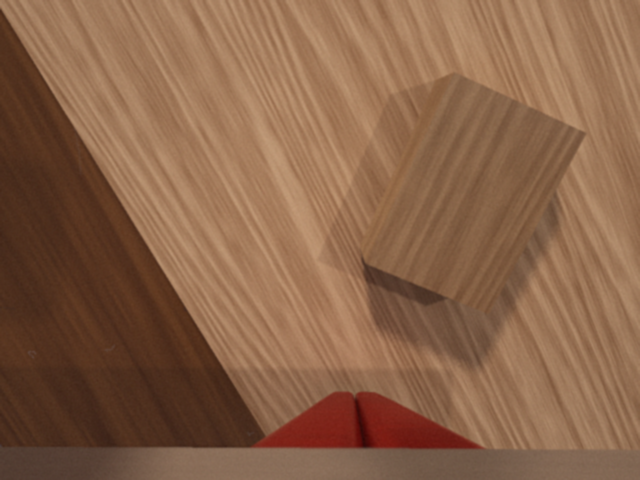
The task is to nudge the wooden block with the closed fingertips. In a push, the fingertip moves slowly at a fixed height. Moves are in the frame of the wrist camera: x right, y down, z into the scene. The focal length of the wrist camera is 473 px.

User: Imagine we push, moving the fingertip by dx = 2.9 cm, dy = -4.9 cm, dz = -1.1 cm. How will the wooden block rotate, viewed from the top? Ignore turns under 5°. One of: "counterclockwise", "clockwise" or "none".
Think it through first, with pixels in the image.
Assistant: The push goes from (353, 408) to (469, 236).
In the image, it goes mostly up.
The center of mass is at (462, 195). Projected to the push's height, it's at (458, 193).
The push's line passes right of the center of mass.
Pushing up, right of the center of mass, turns it counterclockwise.
Answer: counterclockwise
